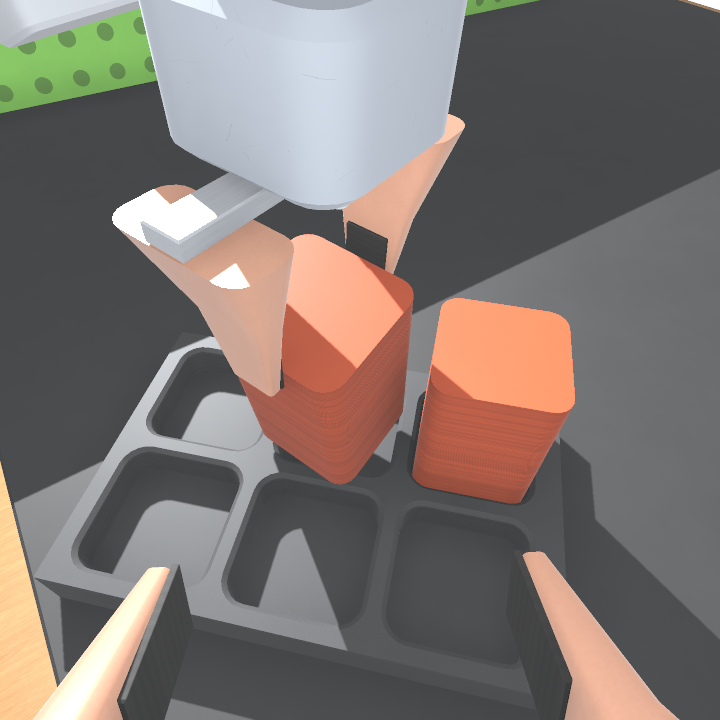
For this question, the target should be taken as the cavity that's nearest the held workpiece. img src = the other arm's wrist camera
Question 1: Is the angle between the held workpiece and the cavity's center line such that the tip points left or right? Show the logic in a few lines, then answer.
Tip at [333, 415]
50 mm back along its center line: [324, 362]
If it were straight, that would be at [329, 347]
The difference has a component of 6.1 px left
At about 2.42 px/mm, that's 6.1 / 2.42 = 2.5 mm
Its upper end leans asin(2.5 / 50) = 3° that way, so its tip points right
Answer: Right
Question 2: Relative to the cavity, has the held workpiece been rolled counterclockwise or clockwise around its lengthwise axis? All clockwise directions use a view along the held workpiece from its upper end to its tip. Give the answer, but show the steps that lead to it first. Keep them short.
Across its tip, its midline runs from [297, 459] to [365, 376]
Matched to the cavity, that would run from [319, 468] to [345, 369]
So it's rolled about 24° clockwise
Answer: Clockwise
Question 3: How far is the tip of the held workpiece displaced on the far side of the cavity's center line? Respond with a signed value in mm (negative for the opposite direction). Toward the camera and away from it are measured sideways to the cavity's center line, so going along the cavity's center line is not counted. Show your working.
Tip at [333, 415], cavity at [342, 417]
Gap along the axis ≈ 12.0 mm
Pushed straight in, it lands at [333, 429]
Its miss has a component of 11.2 px towards the camera
Scale that way ≈ 1.63 px/mm
Offset = 11.2 / 1.63 = 6.9 mm
Answer: -6.9
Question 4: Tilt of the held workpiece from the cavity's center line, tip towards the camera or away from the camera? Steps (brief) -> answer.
Tip at [333, 415]
50 mm back along its center line: [324, 362]
If it were straight, that would be at [329, 347]
The difference has a component of 13.5 px towards the camera
At about 1.81 px/mm, that's 13.5 / 1.81 = 7.5 mm
Its upper end leans asin(7.5 / 50) = 9° that way, so its tip points away from the camera
Answer: Away
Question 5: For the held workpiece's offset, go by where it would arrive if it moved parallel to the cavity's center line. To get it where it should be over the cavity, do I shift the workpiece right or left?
right
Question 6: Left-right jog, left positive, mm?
-4.7 mm
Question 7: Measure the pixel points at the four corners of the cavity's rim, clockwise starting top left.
[304, 366], [405, 384], [387, 477], [271, 455]
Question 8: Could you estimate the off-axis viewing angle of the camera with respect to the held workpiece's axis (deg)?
26
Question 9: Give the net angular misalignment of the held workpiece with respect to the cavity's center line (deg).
9
